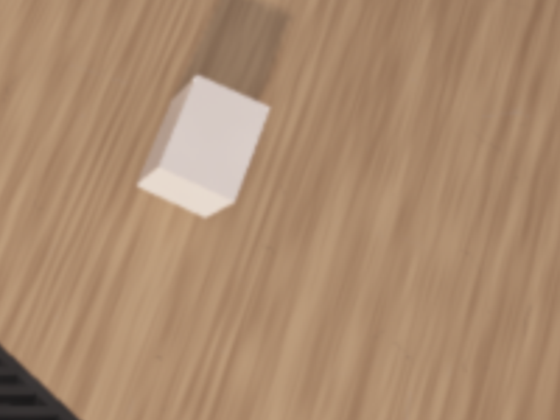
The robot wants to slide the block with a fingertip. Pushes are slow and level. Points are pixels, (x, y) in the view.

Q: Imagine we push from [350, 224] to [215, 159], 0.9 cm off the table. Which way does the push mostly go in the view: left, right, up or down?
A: left

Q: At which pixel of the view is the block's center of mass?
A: [201, 147]

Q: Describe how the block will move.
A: It slides along with almost no turn.
